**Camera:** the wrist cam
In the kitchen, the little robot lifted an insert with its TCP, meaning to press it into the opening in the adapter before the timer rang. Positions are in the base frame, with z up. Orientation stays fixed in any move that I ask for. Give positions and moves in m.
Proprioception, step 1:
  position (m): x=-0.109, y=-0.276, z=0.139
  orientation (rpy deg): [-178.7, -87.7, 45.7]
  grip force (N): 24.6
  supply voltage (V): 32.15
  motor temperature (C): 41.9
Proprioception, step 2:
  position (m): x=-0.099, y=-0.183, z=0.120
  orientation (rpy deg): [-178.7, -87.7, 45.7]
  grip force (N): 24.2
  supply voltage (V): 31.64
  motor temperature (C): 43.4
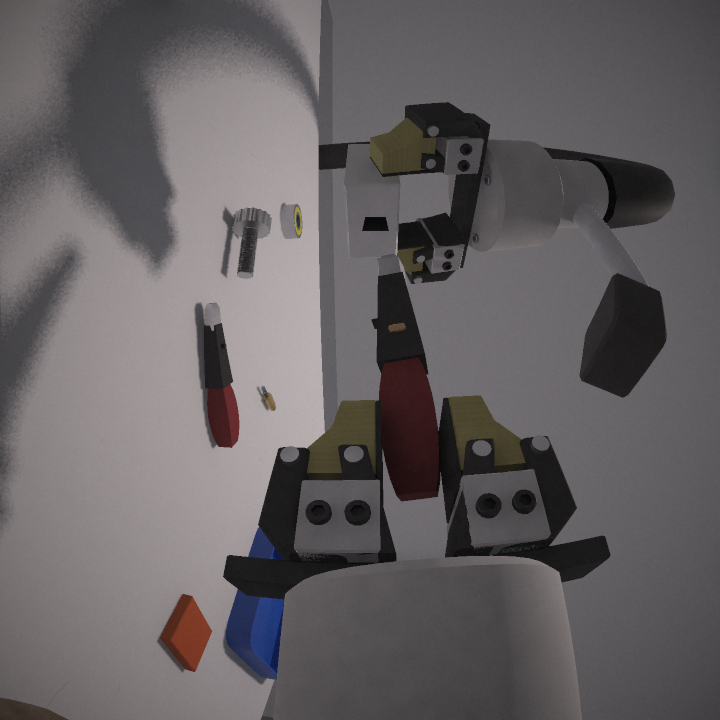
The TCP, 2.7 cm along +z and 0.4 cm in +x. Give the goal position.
x=-0.095, y=-0.183, z=0.147
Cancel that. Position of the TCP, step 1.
x=-0.109, y=-0.276, z=0.139
